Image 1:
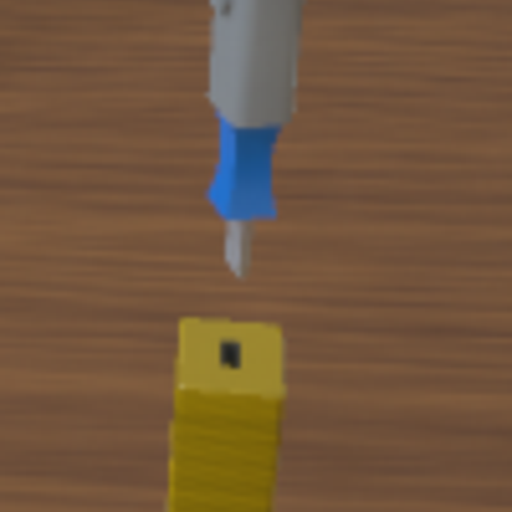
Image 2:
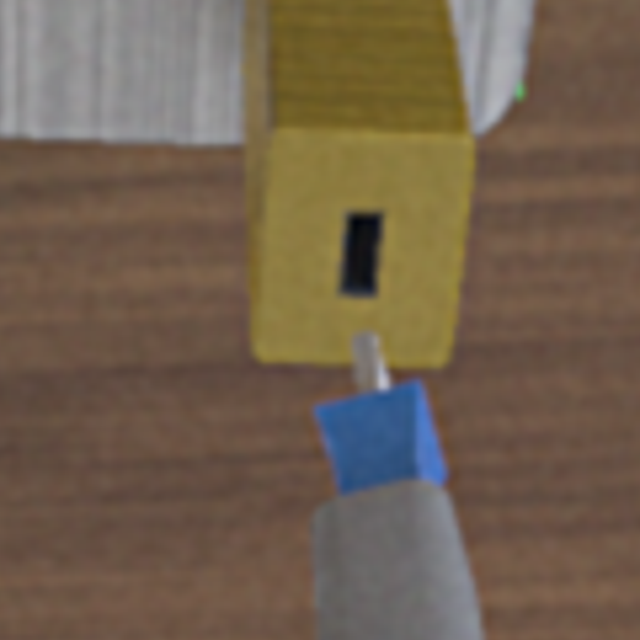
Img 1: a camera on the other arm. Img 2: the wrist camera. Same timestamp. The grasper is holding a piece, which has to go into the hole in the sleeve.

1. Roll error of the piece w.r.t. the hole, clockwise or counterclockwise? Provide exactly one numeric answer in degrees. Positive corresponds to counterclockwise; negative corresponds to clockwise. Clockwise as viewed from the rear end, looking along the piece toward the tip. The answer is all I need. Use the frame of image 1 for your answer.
19
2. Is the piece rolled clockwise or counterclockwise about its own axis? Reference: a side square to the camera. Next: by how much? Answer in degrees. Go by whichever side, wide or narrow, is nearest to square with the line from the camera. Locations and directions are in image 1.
Unclear from this view: probably between 6° clockwise and 52° counterclockwise. A closer look or another angle would help.
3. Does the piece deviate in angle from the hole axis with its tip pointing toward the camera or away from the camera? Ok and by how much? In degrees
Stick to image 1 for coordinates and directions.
away, 1°
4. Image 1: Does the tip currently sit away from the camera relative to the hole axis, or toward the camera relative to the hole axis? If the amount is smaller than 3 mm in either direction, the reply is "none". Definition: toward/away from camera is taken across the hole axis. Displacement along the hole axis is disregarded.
none
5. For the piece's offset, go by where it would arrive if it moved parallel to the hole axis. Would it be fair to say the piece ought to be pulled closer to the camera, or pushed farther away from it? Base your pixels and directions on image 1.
pulled
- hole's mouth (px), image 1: (231, 354)
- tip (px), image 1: (236, 268)
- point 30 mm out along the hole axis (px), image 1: (246, 177)
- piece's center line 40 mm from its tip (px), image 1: (257, 19)
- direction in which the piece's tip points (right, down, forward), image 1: [0.01, 0.89, 0.45]
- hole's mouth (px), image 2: (361, 254)
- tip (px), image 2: (371, 365)
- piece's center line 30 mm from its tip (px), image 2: (397, 595)
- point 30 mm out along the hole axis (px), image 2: (381, 468)
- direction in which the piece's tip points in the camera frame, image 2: [0.00, -0.64, 0.77]
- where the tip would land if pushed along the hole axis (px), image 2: (362, 268)
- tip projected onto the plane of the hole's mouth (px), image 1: (229, 349)
